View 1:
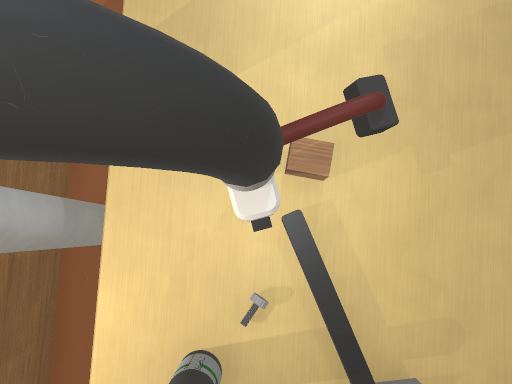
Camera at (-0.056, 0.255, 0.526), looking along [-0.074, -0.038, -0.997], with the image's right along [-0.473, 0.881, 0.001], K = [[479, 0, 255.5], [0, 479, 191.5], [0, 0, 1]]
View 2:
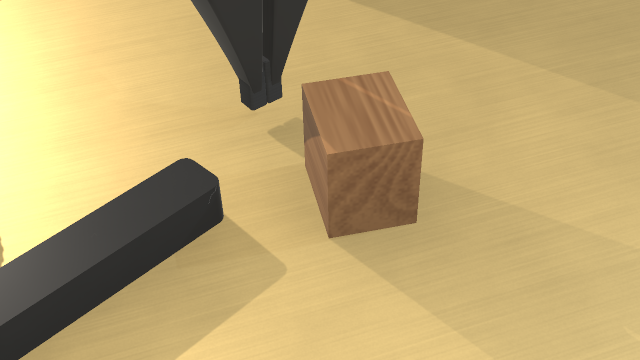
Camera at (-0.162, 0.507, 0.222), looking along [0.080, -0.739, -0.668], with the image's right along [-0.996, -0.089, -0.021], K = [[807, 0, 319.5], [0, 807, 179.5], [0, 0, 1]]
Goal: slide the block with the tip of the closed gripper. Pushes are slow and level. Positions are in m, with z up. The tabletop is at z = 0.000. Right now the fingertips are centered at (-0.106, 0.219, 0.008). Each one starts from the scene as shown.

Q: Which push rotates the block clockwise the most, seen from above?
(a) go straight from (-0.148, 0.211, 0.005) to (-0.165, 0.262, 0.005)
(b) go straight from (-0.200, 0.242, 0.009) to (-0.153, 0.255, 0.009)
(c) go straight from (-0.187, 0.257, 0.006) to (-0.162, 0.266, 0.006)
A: (a)

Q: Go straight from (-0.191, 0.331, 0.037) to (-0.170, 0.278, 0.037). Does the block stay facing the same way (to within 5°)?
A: No.

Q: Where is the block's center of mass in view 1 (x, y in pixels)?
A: (308, 159)

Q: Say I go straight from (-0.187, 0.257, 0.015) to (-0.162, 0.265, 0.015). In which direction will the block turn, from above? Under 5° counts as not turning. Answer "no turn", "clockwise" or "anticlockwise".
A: no turn

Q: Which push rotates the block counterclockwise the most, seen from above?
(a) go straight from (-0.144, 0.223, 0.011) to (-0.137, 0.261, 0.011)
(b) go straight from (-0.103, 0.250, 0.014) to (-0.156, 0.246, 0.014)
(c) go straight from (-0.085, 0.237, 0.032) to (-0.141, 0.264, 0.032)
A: (a)
